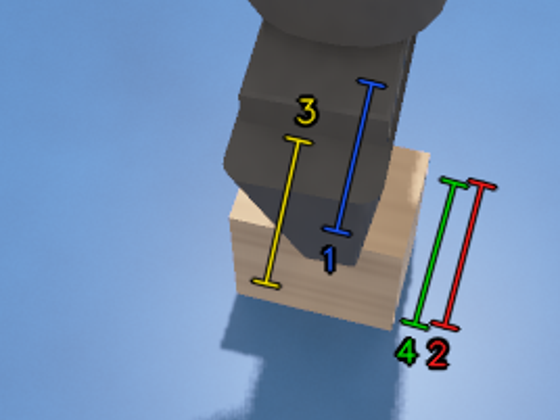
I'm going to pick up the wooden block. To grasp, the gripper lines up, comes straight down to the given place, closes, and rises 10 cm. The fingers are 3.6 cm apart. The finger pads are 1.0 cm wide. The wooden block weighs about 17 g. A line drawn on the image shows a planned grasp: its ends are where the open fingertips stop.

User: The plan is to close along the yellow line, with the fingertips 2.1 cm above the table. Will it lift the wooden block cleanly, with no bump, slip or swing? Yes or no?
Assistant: Yes
